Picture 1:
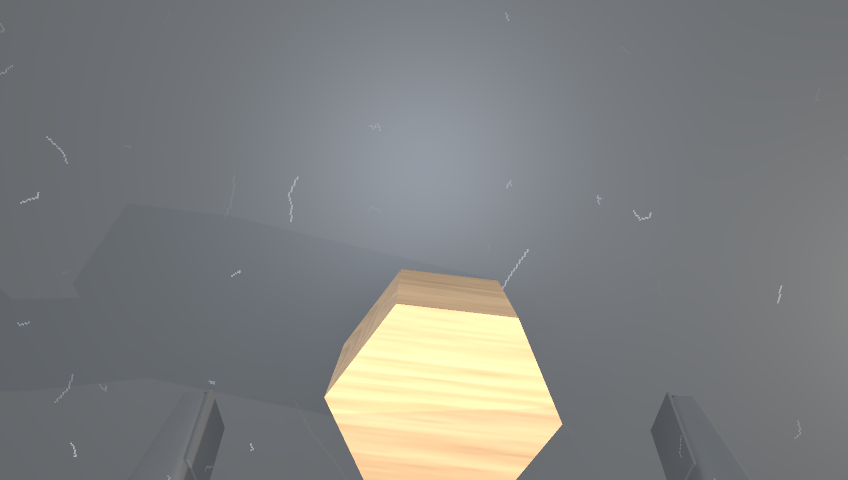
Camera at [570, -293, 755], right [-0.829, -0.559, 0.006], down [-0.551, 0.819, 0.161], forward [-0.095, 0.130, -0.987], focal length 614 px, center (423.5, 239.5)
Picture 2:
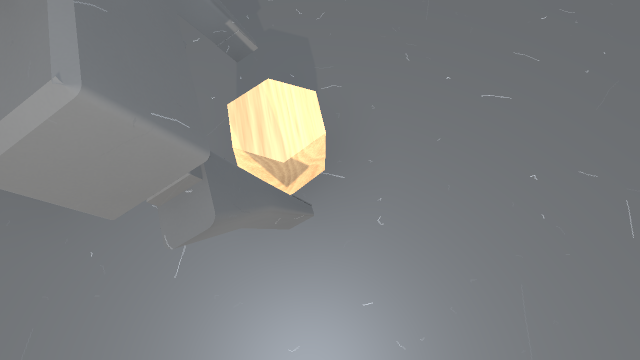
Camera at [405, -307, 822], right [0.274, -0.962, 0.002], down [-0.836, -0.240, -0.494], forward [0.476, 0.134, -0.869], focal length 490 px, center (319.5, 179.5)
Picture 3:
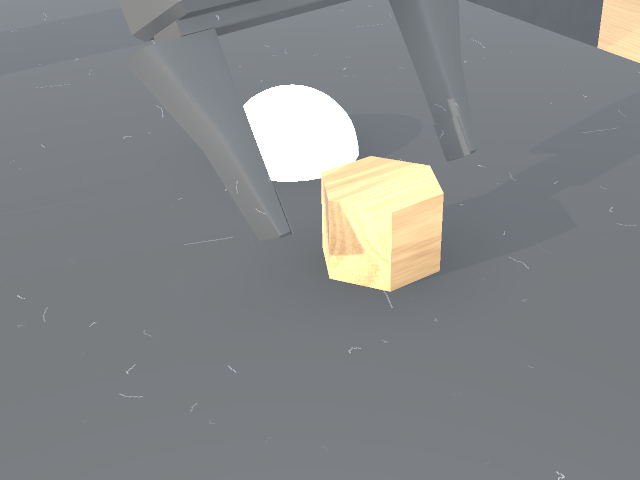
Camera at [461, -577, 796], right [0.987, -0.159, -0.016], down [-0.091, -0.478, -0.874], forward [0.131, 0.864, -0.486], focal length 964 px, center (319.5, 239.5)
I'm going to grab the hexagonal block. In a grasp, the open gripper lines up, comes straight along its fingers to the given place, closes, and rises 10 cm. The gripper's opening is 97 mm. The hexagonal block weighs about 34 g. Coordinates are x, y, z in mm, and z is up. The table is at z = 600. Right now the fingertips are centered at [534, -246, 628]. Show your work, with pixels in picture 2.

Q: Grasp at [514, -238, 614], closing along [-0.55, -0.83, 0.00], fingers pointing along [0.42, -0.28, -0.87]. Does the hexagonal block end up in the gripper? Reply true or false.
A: Open fingertips: [190, 111] and [308, 241]
Their height above the table: 14 mm
Way in: clear.
The fingers overlap it by 15 mm from their tips.
They meet a corner or a slope.
That's too steep for friction to hold.
Answer: false
